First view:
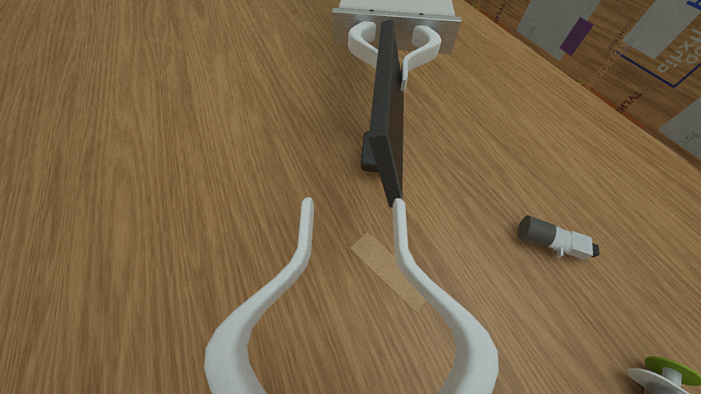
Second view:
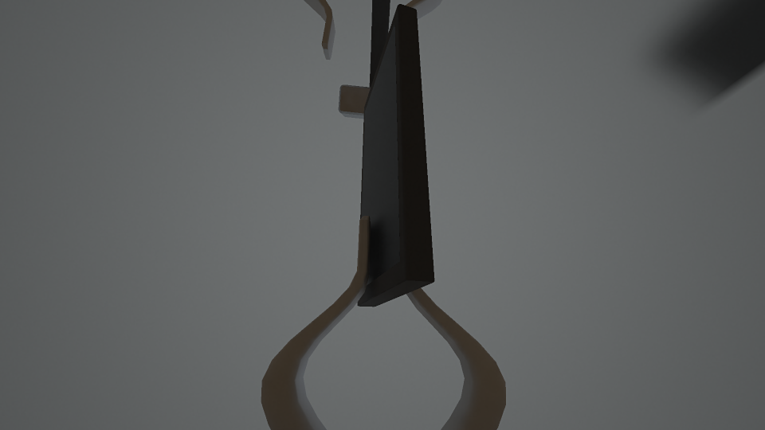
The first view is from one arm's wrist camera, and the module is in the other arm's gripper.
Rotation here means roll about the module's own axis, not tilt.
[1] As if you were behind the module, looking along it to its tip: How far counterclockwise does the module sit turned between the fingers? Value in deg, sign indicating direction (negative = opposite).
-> -17
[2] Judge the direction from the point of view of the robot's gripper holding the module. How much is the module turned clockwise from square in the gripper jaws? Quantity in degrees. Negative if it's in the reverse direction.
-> +17
